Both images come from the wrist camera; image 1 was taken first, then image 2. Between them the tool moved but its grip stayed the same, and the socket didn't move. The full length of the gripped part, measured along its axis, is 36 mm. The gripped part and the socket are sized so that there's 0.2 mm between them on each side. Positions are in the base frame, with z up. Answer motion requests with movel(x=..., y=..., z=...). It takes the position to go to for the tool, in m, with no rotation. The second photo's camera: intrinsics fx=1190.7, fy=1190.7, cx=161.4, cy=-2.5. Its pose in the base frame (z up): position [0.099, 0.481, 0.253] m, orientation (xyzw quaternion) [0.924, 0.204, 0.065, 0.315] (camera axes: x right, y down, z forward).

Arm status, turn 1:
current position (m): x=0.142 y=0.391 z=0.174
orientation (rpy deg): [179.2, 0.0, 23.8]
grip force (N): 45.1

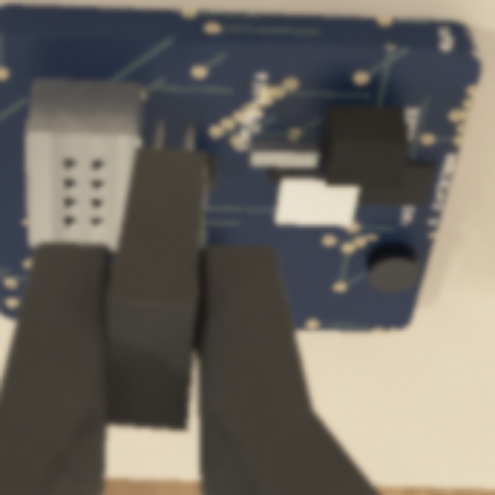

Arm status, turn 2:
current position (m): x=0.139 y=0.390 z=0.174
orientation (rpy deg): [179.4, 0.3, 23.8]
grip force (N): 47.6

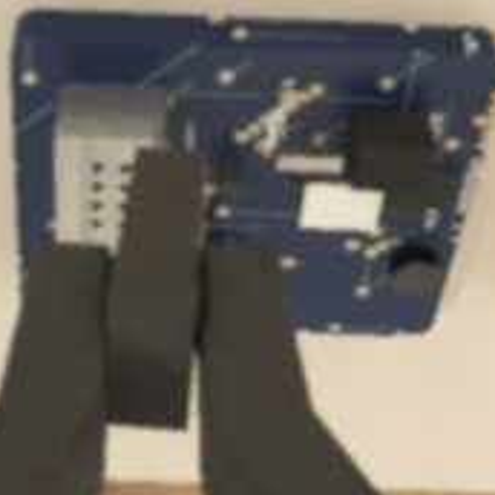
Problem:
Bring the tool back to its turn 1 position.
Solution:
movel(x=0.142, y=0.391, z=0.174)
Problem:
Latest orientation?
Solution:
[179.4, 0.3, 23.8]
